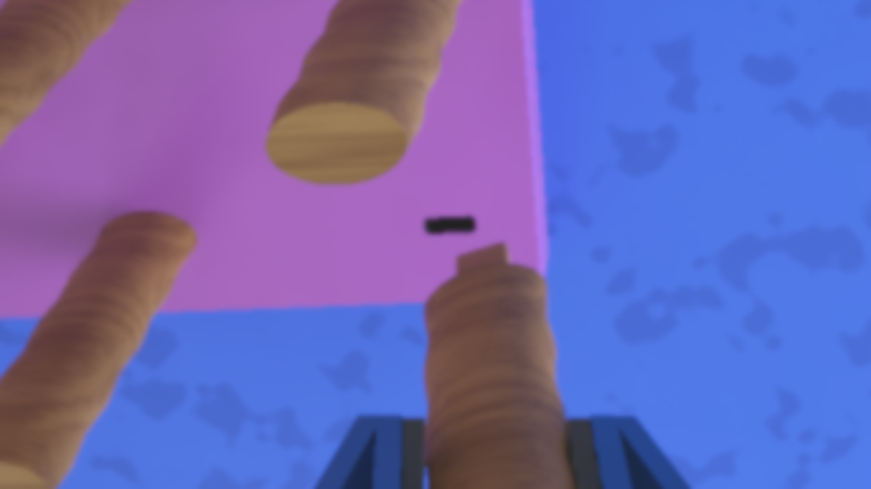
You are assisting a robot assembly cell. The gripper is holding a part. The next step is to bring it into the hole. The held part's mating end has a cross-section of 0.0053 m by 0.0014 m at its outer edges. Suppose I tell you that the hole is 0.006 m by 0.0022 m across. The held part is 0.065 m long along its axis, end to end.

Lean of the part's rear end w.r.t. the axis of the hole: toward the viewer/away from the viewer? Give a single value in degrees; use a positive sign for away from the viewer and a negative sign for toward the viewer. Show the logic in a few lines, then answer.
If it were straight, the part would be seen about 25° from end-on
It's seen about 24° from end-on
Its rear end leans 25 - 24 = 1° toward the viewer, so its tip points away from the viewer
Answer: -1
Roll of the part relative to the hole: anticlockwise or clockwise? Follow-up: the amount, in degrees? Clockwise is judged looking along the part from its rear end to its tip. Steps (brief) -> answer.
Across its tip, its midline runs from (456, 262) to (507, 246)
Matched to the hole, that would run from (455, 256) to (508, 251)
So it's rolled about 13° anticlockwise
Answer: anticlockwise, 13°
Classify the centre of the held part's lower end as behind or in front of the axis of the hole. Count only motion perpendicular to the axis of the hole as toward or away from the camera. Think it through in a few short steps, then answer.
Tip at (482, 254), hole at (450, 225)
Gap along the axis ≈ 22.7 mm
Pushed straight in, it lands at (501, 166)
Its miss has a component of 69.1 px toward the viewer
Scale that way ≈ 8.39 px/mm
Offset = 69.1 / 8.39 = 8.2 mm
Answer: in front
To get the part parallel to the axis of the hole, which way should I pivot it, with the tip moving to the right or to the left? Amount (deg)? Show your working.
Tip at (482, 254)
30 mm back along its center line: (492, 404)
If it were straight, that would be at (448, 407)
The difference has a component of 41.5 px to the right
At about 12.11 px/mm, that's 41.5 / 12.11 = 3.4 mm
Its rear end leans asin(3.4 / 30) = 7° that way, so its tip points to the left
Answer: right, 7°
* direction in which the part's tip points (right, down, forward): [0.03, -0.52, 0.85]
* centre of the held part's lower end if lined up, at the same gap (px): (425, 317)
